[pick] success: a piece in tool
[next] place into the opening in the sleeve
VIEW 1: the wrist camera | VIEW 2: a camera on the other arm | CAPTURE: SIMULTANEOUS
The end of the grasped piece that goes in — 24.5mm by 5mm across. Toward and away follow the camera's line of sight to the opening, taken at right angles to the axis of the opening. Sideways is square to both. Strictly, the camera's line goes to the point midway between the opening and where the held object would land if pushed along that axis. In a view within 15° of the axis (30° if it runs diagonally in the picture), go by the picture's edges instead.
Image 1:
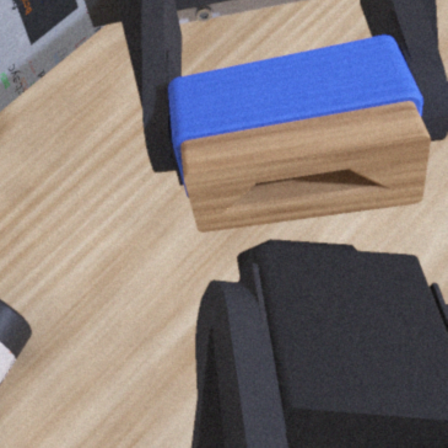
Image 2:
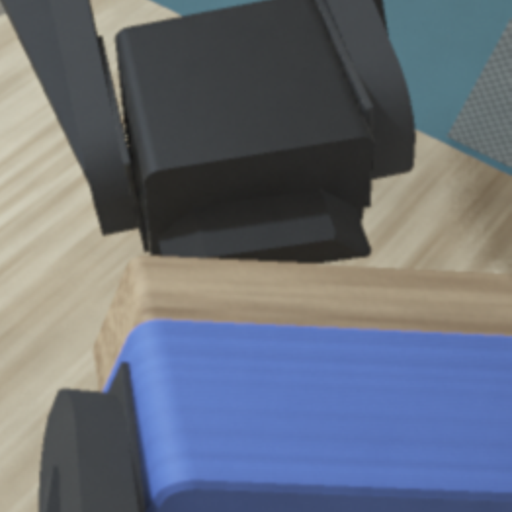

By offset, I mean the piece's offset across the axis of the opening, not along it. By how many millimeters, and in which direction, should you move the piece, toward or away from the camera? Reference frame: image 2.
3.8 mm toward the camera
